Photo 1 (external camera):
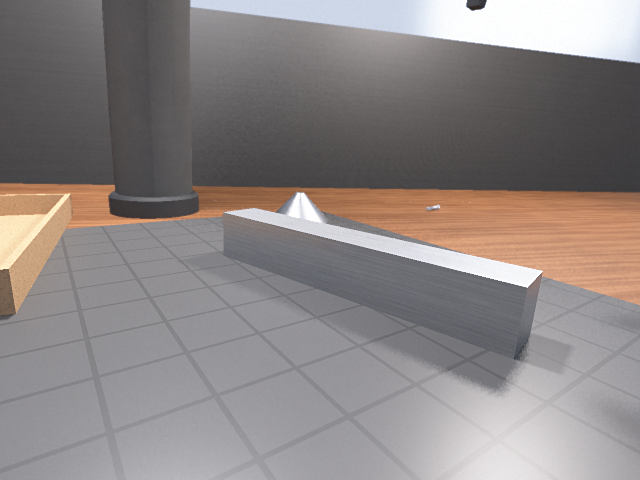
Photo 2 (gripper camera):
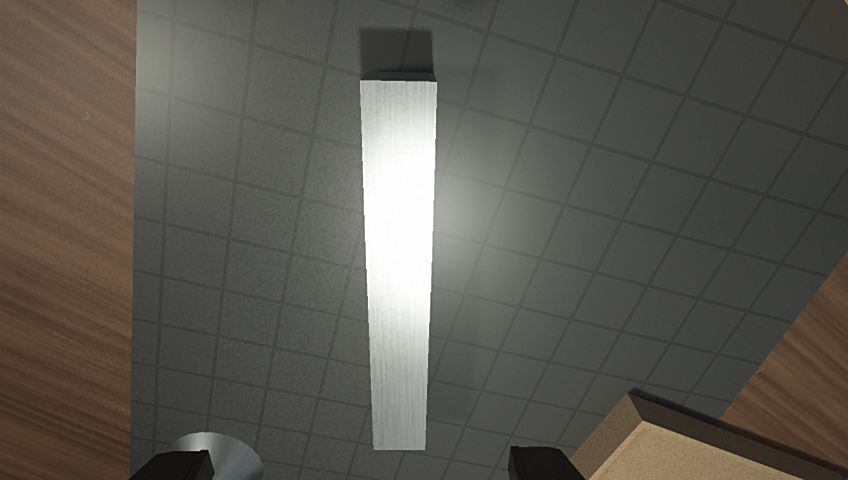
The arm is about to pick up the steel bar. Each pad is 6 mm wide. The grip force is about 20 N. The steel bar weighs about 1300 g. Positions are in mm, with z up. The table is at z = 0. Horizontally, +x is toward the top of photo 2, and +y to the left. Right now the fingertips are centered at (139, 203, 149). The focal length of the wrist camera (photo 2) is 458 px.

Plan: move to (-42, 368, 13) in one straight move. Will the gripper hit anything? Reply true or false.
true

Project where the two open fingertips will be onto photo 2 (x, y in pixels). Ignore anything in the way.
(90, 477) and (180, 476)

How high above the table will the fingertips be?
13 mm
